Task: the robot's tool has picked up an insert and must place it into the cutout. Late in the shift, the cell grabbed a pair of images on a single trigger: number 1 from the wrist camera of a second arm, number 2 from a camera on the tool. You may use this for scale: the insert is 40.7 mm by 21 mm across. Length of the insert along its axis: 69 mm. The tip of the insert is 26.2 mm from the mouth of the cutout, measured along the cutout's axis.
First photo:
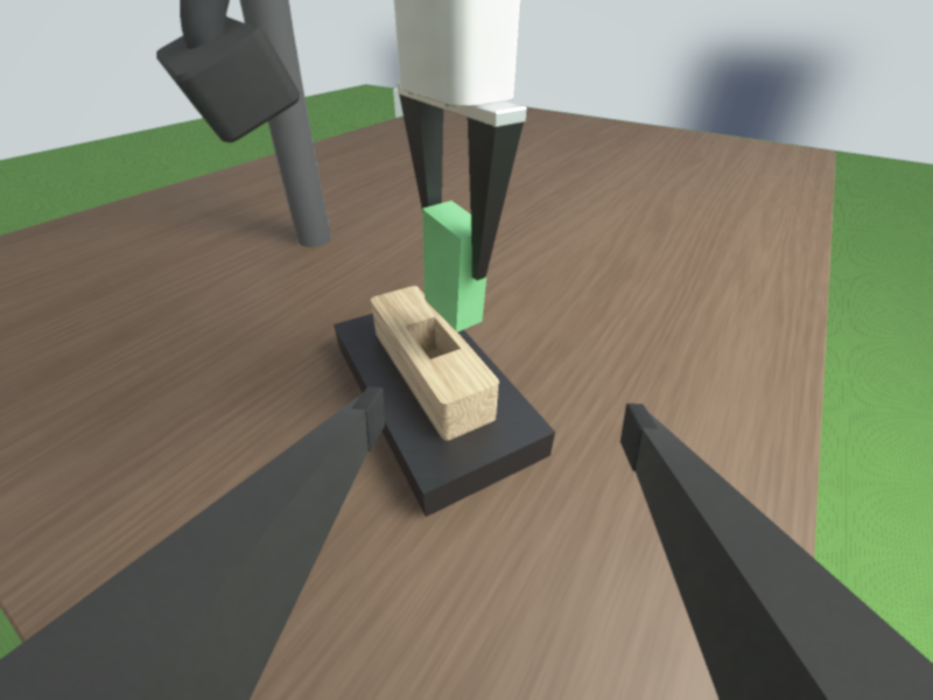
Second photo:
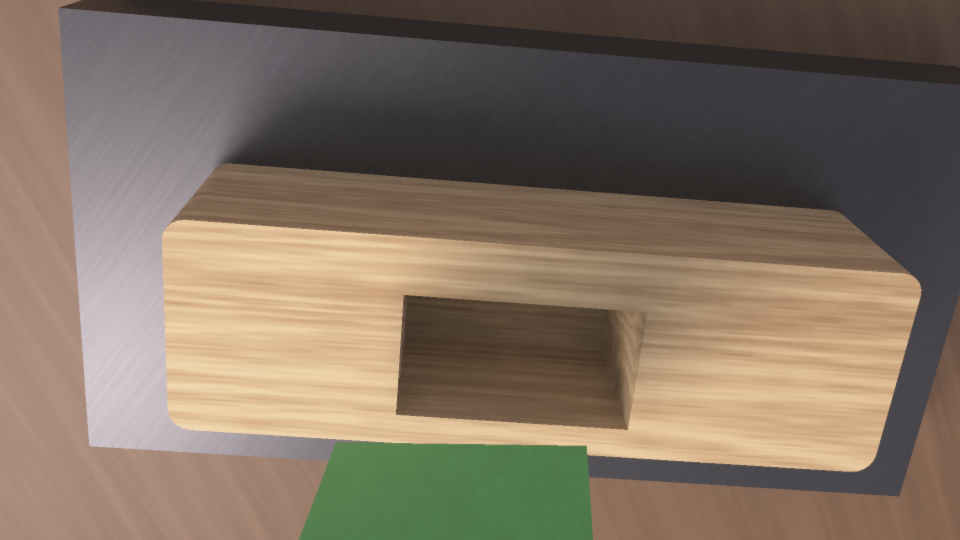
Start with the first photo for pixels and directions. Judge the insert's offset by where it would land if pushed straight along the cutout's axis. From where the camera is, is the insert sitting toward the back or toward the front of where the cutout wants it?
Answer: front
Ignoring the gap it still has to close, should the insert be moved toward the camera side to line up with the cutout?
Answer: No
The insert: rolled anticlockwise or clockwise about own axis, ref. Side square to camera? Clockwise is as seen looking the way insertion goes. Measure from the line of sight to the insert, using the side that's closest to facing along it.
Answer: Anticlockwise
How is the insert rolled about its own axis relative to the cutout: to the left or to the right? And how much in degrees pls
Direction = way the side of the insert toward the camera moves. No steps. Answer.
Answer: Right, 6.5°
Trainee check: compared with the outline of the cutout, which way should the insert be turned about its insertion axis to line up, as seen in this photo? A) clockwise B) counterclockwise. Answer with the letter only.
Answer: A
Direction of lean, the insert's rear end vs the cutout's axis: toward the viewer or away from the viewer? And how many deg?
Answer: Toward, 4.6°
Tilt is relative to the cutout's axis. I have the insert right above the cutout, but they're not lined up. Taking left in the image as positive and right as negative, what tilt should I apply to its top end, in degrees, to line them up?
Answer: 2.3°
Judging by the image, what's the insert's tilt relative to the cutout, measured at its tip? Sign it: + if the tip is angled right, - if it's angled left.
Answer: -2.3°
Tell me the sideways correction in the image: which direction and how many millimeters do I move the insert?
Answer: Left, 15.1 mm
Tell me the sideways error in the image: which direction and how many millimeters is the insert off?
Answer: Right, 15.1 mm
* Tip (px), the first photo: (452, 310)
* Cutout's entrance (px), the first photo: (432, 336)
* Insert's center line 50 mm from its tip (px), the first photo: (454, 247)
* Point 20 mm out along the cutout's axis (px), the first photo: (431, 314)
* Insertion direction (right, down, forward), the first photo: [0.00, 0.77, 0.64]
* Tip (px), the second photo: (462, 498)
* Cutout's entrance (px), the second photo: (519, 364)
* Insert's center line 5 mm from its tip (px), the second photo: (459, 516)
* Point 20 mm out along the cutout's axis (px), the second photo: (526, 420)
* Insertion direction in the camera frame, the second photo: [-0.02, -0.37, 0.93]
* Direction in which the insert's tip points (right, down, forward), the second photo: [0.07, -0.37, 0.93]
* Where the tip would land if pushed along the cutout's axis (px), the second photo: (461, 416)
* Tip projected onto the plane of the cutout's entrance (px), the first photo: (452, 339)
